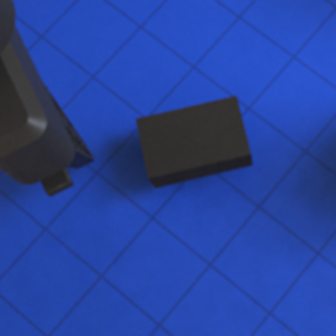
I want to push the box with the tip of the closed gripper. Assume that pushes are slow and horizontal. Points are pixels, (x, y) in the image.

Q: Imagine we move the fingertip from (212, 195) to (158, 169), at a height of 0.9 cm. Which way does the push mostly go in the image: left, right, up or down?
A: left

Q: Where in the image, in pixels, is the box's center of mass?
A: (195, 142)

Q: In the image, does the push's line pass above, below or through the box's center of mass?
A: Below it

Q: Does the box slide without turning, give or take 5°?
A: No
